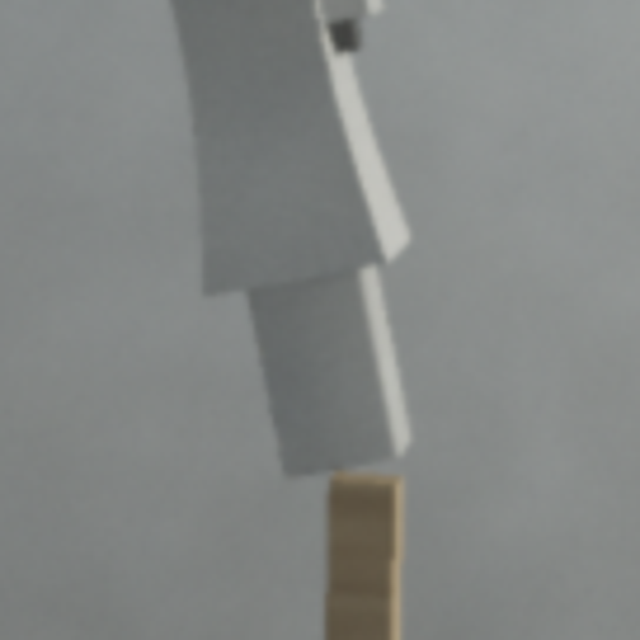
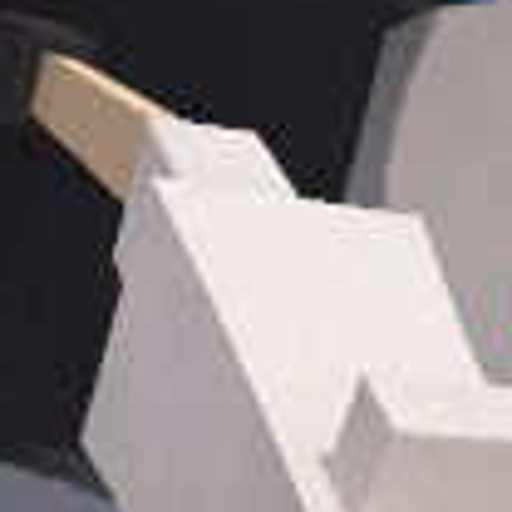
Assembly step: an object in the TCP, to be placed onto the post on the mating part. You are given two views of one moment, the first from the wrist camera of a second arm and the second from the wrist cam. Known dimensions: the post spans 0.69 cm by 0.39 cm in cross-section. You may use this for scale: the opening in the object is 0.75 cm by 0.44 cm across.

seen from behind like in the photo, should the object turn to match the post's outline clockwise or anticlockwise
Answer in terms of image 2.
clockwise

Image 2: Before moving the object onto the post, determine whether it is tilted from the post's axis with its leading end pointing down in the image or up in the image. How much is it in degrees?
up, 13°

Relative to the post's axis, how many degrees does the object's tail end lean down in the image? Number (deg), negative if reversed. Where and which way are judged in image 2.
13

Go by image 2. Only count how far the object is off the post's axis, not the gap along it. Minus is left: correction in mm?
-1.2 mm

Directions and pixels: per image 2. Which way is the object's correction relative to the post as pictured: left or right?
Left

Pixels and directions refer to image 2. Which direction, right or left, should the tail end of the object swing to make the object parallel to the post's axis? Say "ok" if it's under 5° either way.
ok

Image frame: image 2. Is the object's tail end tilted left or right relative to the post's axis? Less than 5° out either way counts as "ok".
ok

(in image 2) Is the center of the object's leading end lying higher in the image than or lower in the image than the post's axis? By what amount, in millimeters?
lower, 1.8 mm

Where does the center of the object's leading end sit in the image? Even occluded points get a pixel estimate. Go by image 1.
x=348, y=459

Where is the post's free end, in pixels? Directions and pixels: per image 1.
x=366, y=478

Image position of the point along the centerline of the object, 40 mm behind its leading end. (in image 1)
x=270, y=70

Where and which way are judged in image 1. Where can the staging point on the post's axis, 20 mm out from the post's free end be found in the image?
x=371, y=283

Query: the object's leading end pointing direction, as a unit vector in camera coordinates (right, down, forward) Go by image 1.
[0.19, 0.98, 0.08]

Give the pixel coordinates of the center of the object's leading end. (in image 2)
x=185, y=197

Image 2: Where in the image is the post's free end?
x=163, y=168

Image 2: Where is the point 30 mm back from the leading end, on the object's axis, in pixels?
x=292, y=427

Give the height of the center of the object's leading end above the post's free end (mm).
2.2 mm

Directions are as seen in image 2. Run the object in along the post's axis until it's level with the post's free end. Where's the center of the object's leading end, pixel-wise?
x=177, y=191

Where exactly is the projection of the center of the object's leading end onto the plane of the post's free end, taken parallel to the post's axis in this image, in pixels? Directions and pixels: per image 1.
x=348, y=480
